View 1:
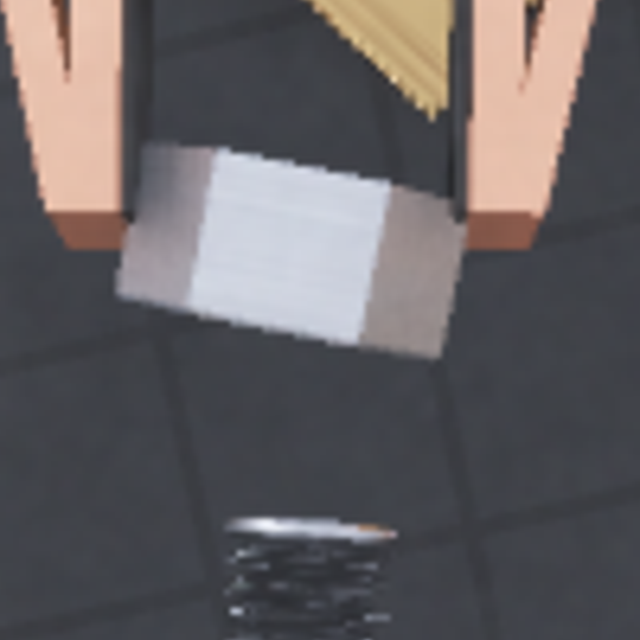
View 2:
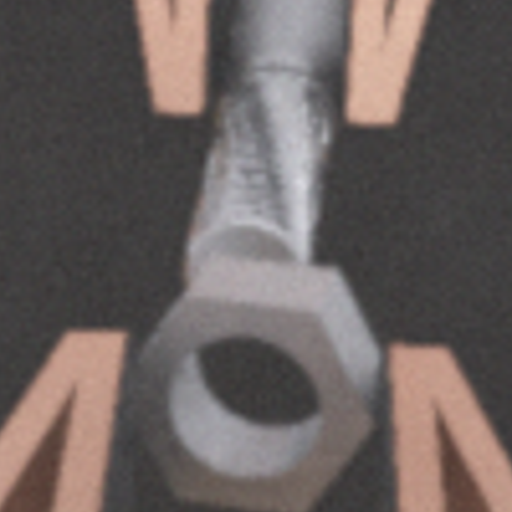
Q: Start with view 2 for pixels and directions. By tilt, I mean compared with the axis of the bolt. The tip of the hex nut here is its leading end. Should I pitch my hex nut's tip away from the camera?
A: No.
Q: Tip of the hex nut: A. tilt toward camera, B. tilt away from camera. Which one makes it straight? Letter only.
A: A
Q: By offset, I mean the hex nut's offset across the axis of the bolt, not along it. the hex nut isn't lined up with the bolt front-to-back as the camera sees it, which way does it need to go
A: forward, toward the camera
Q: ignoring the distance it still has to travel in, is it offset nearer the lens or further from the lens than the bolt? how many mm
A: further from the lens, 1.3 mm
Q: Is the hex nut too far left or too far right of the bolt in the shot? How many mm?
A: Right, 2.9 mm
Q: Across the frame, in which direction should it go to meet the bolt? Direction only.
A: left
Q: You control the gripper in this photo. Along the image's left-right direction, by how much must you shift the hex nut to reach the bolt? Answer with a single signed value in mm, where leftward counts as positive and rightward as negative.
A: +2.9 mm
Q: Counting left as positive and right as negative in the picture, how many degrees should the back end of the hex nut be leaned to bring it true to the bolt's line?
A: -8°
